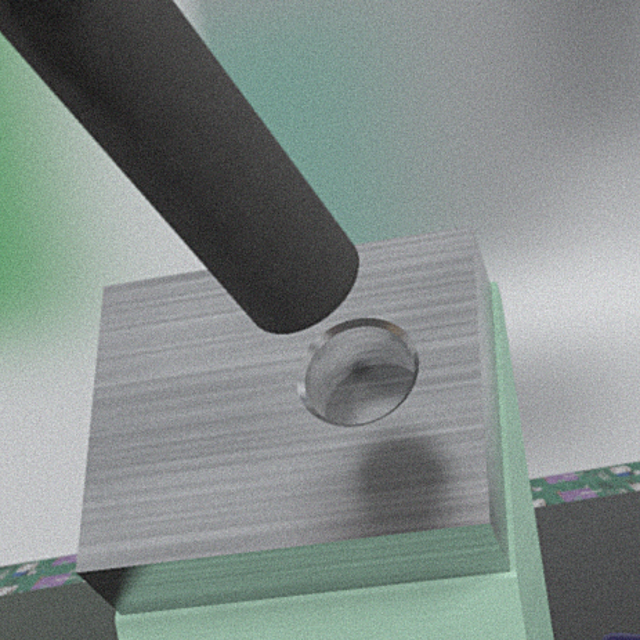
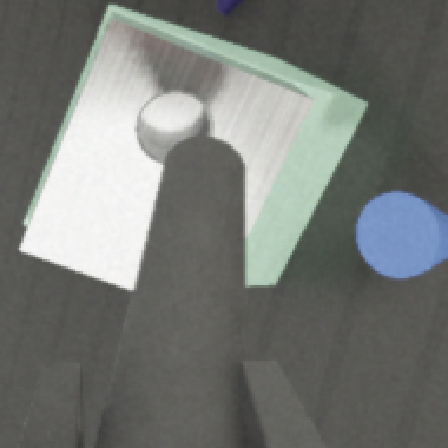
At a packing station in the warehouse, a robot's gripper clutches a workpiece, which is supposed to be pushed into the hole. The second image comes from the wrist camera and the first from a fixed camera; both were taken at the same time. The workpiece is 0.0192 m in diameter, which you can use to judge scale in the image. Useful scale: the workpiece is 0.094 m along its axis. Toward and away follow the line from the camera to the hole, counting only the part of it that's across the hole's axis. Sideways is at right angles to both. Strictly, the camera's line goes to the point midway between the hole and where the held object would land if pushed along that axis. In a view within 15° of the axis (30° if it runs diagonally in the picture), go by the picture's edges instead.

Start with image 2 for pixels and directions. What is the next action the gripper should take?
Tilt the workpiece's tail end 13° right and 5° towards the camera, pivoting on its tip. Shift the workpiece 0.3 cm left and 0.3 cm towards the camera. Then guide it straight in.
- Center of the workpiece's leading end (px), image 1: [302, 282]
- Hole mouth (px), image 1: [357, 371]
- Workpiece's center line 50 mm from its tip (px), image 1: [113, 46]
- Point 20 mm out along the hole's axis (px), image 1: [325, 307]
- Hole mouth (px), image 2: [174, 129]
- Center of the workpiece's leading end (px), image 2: [203, 173]
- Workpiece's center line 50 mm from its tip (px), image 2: [186, 316]
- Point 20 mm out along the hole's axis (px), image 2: [181, 150]
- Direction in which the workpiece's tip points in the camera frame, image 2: [0.17, -0.43, 0.89]
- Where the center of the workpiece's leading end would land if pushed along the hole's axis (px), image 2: [188, 134]
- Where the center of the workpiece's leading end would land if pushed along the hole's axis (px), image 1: [358, 391]
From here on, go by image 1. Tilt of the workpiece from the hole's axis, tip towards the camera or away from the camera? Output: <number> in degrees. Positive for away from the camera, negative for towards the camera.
-10
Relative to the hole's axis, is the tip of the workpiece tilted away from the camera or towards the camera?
Towards
